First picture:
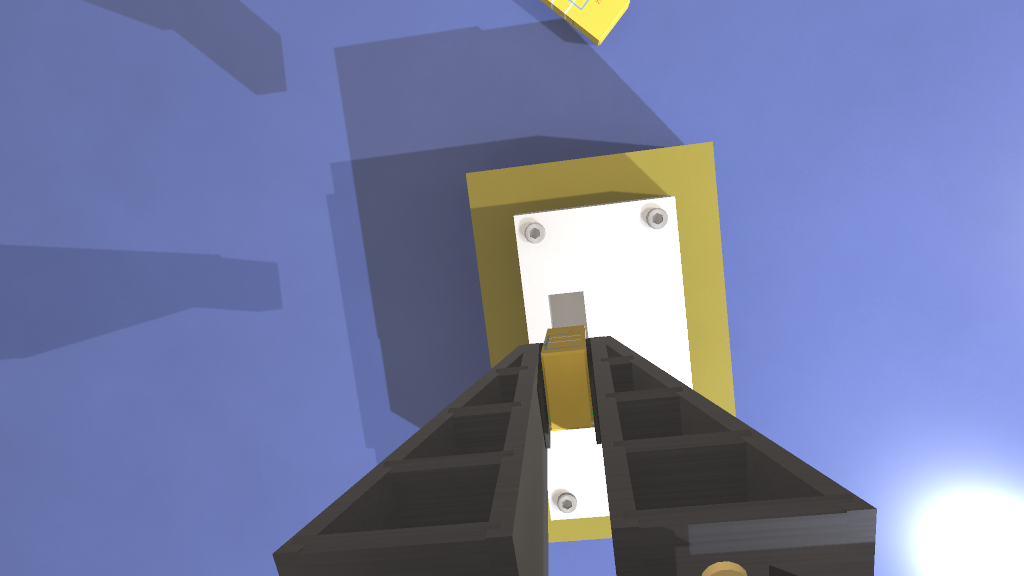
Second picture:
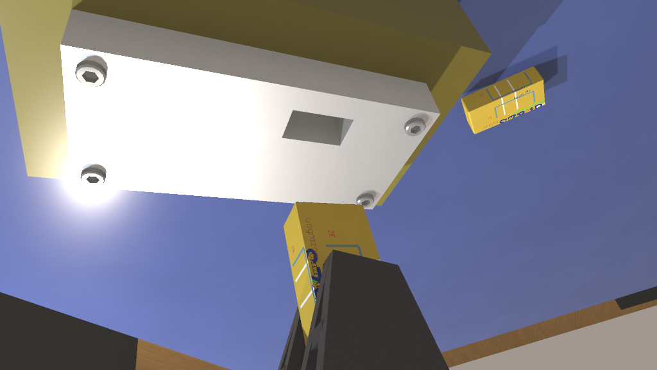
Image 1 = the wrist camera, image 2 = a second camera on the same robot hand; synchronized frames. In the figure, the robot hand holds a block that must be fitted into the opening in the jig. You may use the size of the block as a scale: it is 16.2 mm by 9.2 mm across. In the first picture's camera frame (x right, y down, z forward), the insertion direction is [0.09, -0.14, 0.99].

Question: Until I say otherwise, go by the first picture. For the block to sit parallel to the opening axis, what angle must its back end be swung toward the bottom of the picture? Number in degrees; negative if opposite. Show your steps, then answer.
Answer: Tip at (569, 358)
30 mm back along its center line: (567, 387)
If it were straight, that would be at (568, 393)
The difference has a component of 5.8 px toward the top of the picture
At about 4.68 px/mm, that's 5.8 / 4.68 = 1.2 mm
Its back end leans asin(1.2 / 30) = 2° that way, so its tip points toward the bottom of the picture
Answer: 2
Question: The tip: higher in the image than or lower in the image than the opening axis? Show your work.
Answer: Tip at (569, 358), opening at (568, 322)
Gap along the axis ≈ 28.3 mm
Pushed straight in, it lands at (570, 334)
Its miss has a component of 12.3 px toward the bottom of the picture
Scale that way ≈ 3.41 px/mm
Offset = 12.3 / 3.41 = 3.6 mm
Answer: Lower
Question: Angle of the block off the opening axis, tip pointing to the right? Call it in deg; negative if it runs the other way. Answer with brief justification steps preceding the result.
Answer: Tip at (569, 358)
30 mm back along its center line: (567, 387)
If it were straight, that would be at (568, 393)
The difference has a component of 1.1 px to the left
At about 4.85 px/mm, that's 1.1 / 4.85 = 0.2 mm
Its back end leans asin(0.2 / 30) = 0° that way
Answer: 0
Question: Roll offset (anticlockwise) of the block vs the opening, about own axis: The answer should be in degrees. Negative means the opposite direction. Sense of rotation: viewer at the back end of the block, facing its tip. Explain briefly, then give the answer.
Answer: Across its tip, its midline runs from (553, 360) to (586, 356)
Matched to the opening, that would run from (553, 360) to (586, 356)
So it's rolled about 0°
Answer: 0
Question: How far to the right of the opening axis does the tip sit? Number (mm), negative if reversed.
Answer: 0.4
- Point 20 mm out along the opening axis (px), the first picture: (568, 337)
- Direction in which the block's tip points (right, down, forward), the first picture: [0.09, -0.10, 0.99]
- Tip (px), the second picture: (322, 213)
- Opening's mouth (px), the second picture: (317, 128)
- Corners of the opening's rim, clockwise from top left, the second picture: (292, 109), (353, 119), (339, 145), (281, 137)
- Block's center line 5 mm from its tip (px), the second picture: (327, 232)
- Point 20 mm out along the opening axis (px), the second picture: (330, 187)
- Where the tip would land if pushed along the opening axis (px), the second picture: (305, 126)
